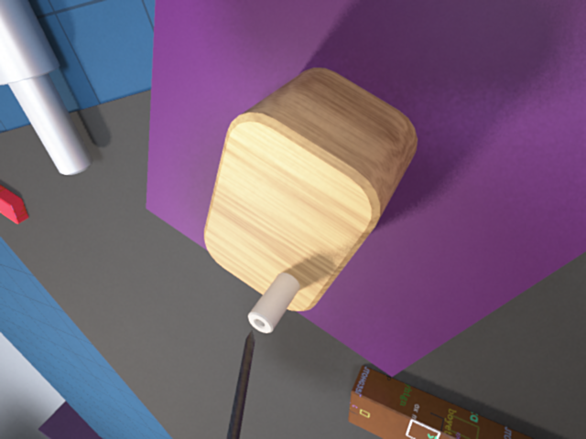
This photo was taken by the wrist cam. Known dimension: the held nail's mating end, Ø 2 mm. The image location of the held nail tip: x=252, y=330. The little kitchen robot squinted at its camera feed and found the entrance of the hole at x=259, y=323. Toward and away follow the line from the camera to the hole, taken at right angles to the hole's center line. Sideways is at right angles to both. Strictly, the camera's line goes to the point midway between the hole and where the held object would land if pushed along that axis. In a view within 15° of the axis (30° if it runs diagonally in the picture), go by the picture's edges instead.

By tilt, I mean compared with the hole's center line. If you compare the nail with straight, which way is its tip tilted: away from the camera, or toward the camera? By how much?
Away from the camera, 27.5 degrees

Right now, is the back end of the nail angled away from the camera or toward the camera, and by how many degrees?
Toward the camera, 27.5 degrees

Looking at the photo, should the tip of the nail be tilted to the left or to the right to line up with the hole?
To the right.

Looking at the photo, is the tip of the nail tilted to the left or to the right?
To the left.
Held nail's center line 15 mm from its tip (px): x=242, y=384
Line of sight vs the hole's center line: 62.6°
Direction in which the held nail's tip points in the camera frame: [0.00, -0.38, 0.93]
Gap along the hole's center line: 3 mm
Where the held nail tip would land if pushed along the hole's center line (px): x=258, y=321
